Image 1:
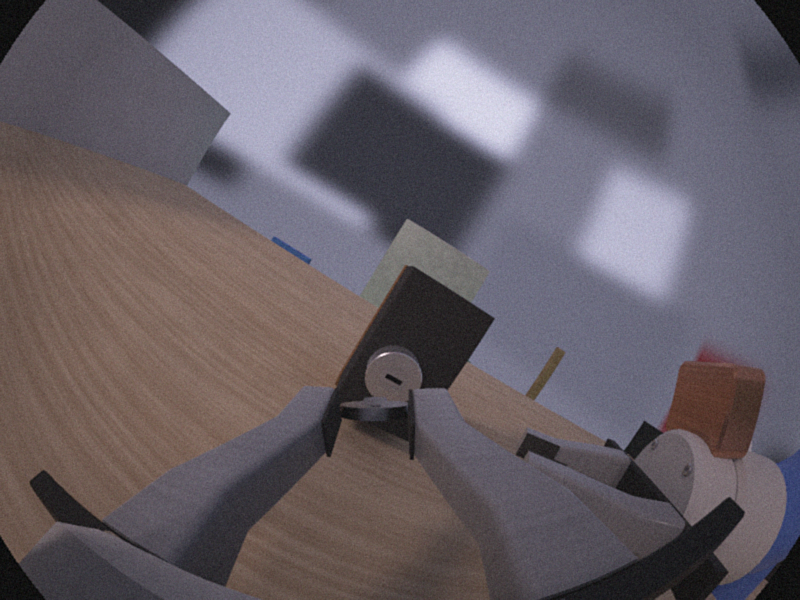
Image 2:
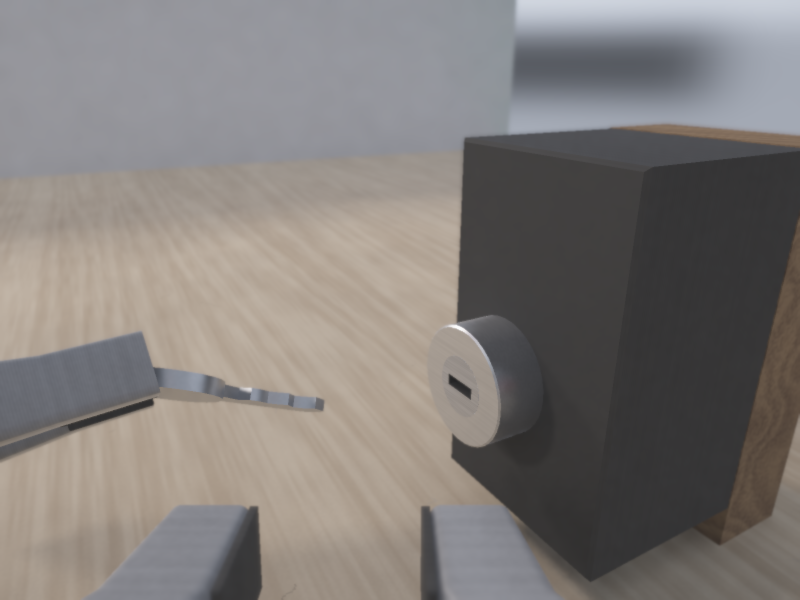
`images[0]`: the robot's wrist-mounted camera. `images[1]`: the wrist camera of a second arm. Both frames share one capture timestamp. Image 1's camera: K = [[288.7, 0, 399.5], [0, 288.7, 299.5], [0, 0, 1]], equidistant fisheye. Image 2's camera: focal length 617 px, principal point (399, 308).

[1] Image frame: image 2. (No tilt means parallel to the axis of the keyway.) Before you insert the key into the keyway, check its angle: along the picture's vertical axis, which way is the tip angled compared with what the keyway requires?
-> Down
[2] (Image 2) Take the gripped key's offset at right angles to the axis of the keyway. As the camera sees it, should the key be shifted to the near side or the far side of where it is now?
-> the near side
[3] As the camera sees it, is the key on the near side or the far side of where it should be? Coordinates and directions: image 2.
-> the far side
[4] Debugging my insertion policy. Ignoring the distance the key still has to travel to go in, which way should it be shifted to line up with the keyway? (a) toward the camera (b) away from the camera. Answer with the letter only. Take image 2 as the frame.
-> a
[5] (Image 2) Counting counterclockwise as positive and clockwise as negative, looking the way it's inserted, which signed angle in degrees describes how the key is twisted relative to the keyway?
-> 31.7°
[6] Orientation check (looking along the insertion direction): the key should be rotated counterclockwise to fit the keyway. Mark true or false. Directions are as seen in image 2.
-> False
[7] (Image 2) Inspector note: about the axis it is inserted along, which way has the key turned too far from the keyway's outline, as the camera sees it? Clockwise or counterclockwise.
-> counterclockwise
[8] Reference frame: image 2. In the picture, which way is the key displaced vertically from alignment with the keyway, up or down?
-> Up
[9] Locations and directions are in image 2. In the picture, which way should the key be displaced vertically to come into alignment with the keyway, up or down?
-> Down
